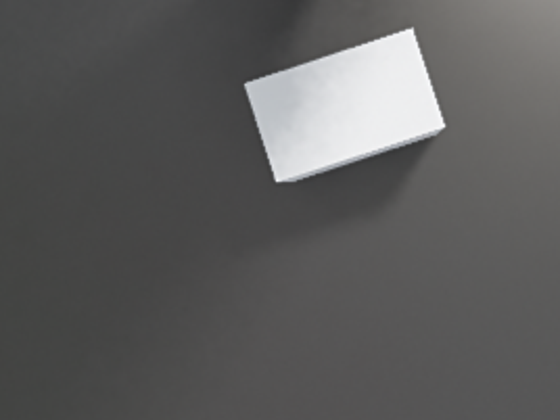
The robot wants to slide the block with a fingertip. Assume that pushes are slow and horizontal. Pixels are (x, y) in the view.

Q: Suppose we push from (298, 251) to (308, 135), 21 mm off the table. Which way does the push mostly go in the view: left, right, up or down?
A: up

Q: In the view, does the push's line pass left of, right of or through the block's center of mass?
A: Left of it

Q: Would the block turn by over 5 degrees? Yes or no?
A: Yes
